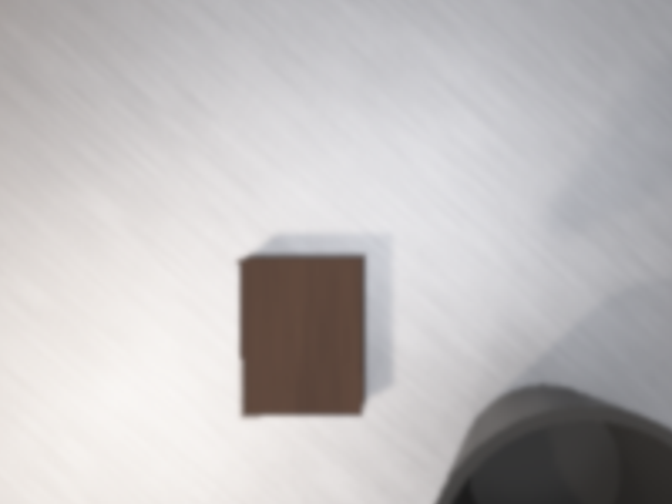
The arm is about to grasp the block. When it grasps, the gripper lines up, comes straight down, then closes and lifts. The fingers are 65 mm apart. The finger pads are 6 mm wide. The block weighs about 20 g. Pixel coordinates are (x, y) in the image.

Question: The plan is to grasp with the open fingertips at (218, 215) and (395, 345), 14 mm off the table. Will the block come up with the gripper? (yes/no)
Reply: no
